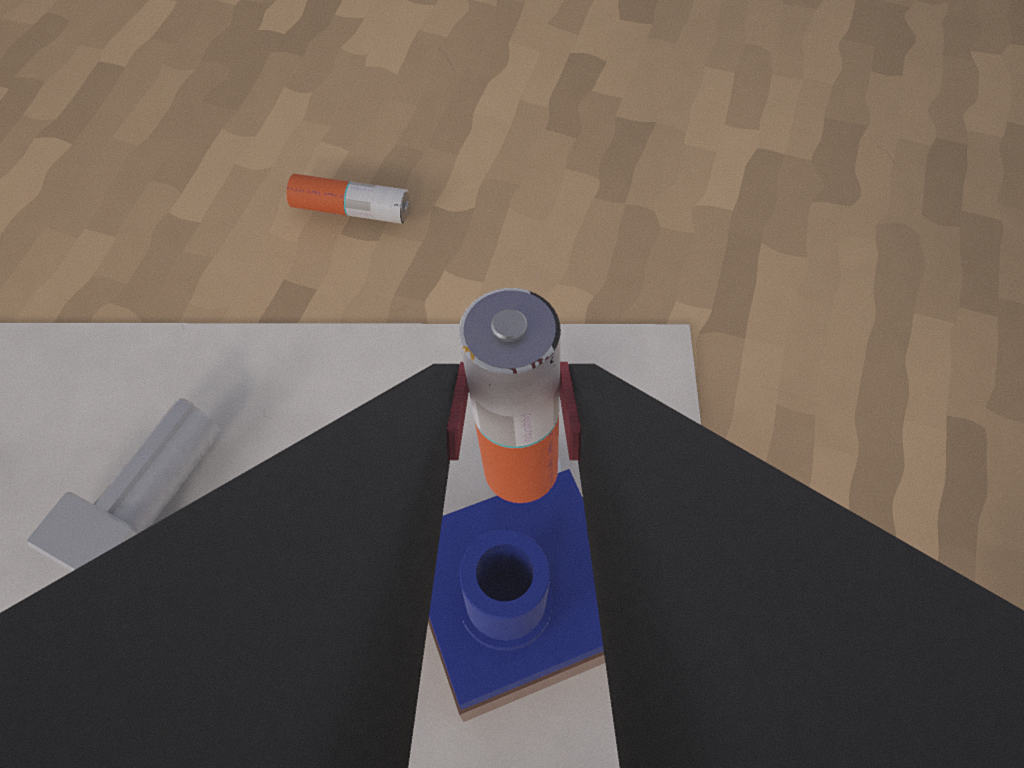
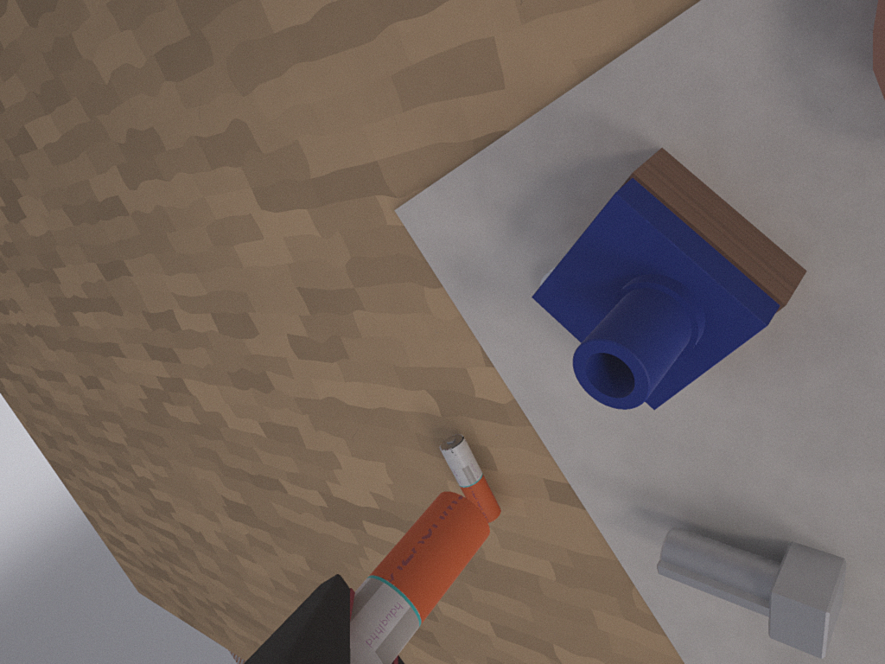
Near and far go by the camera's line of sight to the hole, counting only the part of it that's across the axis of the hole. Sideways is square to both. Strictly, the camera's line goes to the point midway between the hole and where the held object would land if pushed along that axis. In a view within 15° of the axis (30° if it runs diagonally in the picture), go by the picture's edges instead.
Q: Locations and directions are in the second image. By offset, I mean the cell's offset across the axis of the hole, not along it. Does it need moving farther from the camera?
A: No.
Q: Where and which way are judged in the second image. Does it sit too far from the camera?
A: Yes.
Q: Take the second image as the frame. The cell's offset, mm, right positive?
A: -5.2 mm
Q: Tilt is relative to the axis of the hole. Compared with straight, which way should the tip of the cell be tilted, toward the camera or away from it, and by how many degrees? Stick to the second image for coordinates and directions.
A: Away from the camera, 2°
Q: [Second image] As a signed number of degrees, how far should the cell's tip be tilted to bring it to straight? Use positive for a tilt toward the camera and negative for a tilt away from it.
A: -2°
